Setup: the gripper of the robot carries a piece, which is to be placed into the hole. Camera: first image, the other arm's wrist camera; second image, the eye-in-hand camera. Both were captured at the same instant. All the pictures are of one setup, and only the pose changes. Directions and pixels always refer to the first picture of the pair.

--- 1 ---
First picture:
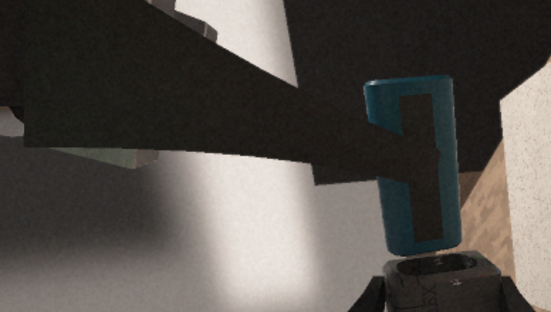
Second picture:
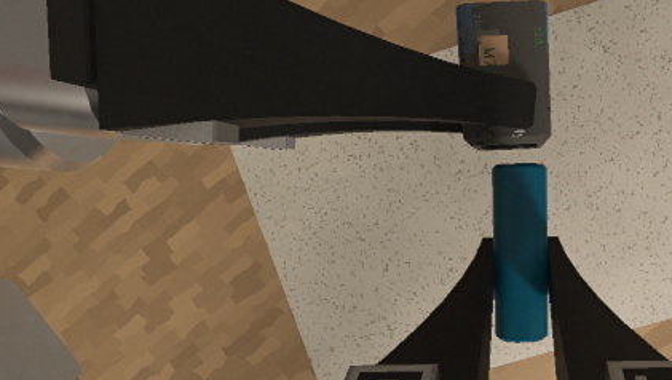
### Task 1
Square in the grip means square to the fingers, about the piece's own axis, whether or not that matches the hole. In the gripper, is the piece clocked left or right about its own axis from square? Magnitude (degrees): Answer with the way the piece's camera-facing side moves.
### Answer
0.0°
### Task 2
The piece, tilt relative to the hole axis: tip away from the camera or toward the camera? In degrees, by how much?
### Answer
2.2° away
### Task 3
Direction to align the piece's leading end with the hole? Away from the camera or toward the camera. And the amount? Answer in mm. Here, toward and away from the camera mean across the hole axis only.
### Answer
2.4 mm toward
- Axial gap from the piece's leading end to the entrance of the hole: 6.7 mm

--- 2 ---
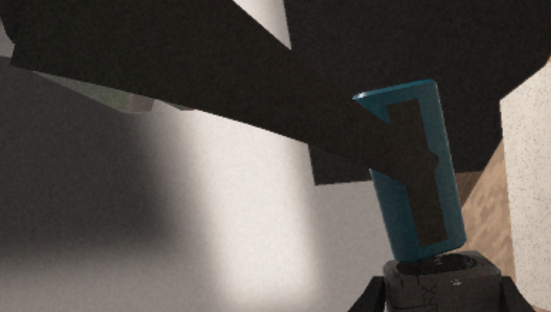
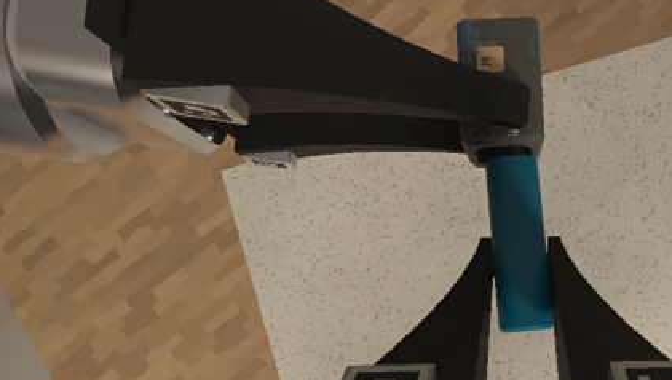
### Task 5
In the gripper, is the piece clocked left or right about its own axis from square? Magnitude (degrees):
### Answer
0.7° right
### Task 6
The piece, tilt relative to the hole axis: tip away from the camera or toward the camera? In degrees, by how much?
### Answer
0.1° away
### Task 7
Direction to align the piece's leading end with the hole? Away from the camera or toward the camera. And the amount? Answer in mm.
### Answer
2.1 mm toward
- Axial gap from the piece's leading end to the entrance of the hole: 4.9 mm

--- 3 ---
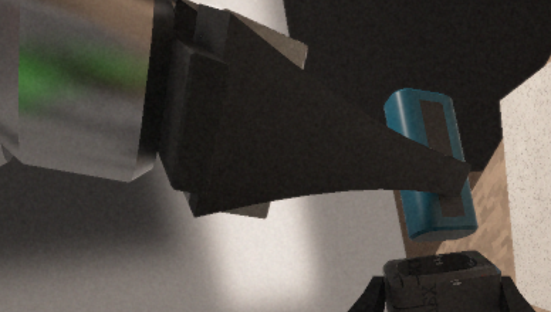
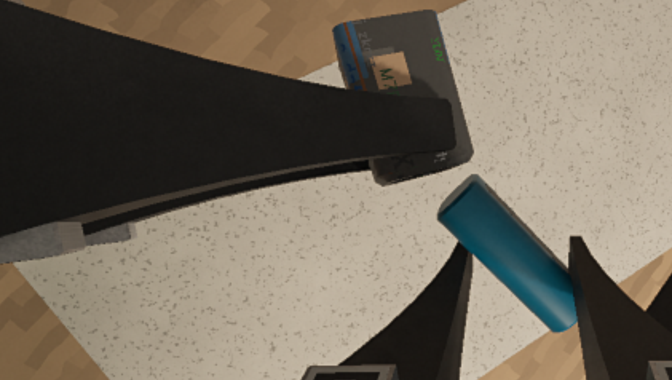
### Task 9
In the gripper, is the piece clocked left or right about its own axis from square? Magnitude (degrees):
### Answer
5.6° left
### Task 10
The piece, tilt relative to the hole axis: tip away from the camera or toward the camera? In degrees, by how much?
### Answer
28.2° toward
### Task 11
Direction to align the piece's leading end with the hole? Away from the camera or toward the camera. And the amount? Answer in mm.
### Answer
10.8 mm toward
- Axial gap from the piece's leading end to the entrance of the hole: 8.2 mm
